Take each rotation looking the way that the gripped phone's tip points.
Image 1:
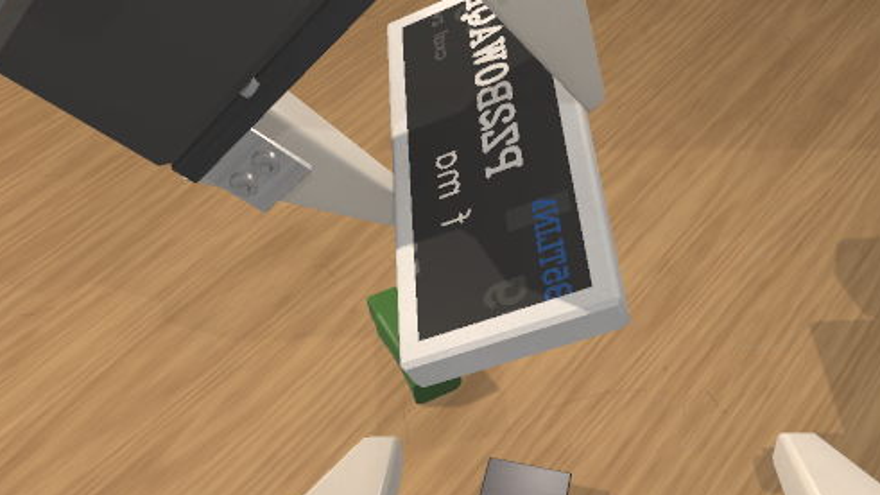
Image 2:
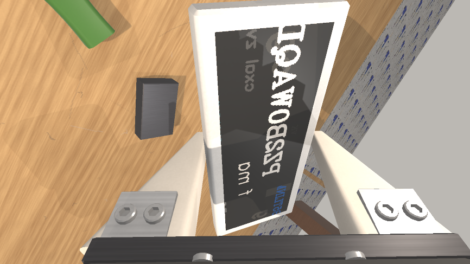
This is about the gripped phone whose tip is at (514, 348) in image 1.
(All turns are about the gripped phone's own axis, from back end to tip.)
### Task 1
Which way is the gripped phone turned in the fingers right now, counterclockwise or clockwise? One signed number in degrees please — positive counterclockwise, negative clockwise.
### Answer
19.2
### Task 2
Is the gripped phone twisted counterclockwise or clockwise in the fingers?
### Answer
Counterclockwise
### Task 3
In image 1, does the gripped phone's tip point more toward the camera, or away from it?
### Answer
Toward
